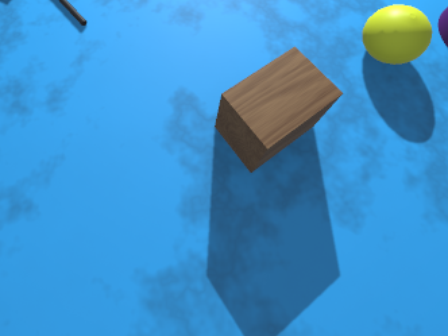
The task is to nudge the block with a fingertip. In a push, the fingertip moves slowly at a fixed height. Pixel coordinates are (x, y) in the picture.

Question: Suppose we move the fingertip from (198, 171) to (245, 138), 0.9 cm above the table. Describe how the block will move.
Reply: It slides along with almost no turn.

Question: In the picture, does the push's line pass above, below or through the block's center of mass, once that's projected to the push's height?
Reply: Through it

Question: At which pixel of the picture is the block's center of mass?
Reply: (272, 111)

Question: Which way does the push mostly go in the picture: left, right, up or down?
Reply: right
